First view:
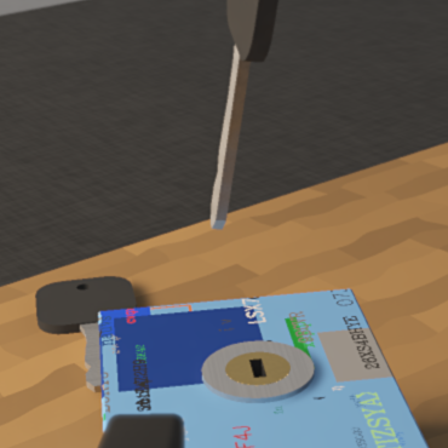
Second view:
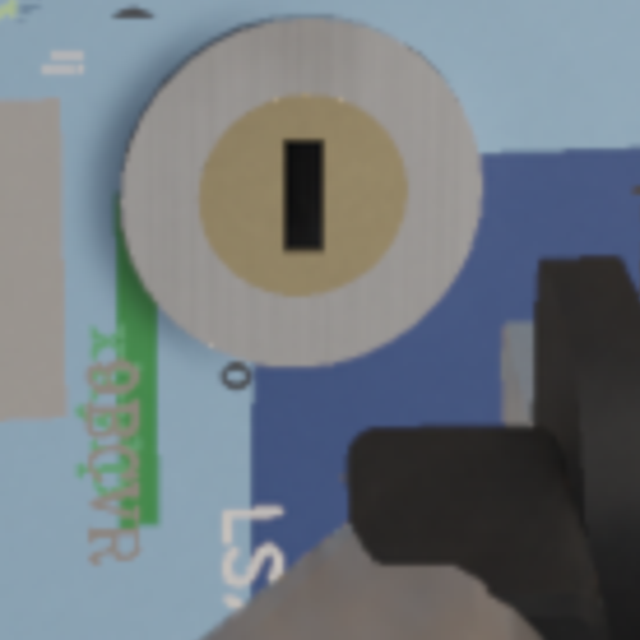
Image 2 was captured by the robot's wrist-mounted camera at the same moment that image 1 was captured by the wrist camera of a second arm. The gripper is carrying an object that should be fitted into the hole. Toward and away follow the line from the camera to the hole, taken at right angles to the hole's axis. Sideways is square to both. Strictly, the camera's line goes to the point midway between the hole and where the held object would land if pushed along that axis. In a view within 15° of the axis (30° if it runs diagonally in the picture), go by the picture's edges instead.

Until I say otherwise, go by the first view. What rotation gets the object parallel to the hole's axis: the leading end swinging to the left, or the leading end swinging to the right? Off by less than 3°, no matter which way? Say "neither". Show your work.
Leading end at [216, 226]
30 mm back along its center line: [240, 62]
If it were straight, that would be at [207, 54]
The difference has a component of 32.3 px to the right
At about 6.23 px/mm, that's 32.3 / 6.23 = 5.2 mm
Its rear end leans asin(5.2 / 30) = 10° that way, so its leading end points to the left
Final answer: Right
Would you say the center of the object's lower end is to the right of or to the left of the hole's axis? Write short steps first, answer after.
Leading end at [216, 226], hole at [257, 368]
Gap along the axis ≈ 29.4 mm
Pushed straight in, it lands at [223, 370]
Its miss has a component of 34.2 px to the left
Scale that way ≈ 5.31 px/mm
Offset = 34.2 / 5.31 = 6.4 mm
Final answer: Left
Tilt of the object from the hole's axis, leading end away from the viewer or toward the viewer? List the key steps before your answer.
If it were straight, the object would be seen about 67° from end-on
It's seen about 61° from end-on
Its rear end leans 67 - 61 = 6° toward the viewer, so its leading end points away from the viewer
Final answer: Away
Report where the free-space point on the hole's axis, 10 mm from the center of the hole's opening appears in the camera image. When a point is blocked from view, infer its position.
[256, 321]
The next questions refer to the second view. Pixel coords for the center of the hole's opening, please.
[303, 196]
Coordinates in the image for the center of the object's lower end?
[520, 370]
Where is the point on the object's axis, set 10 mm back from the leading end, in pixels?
[532, 420]
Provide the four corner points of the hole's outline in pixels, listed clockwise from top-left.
[283, 139], [324, 138], [323, 251], [282, 253]
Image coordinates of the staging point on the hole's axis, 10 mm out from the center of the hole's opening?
[330, 249]
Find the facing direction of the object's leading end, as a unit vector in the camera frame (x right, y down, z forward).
[-0.01, -0.20, 0.98]
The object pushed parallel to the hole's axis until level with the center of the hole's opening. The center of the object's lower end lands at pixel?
[412, 197]
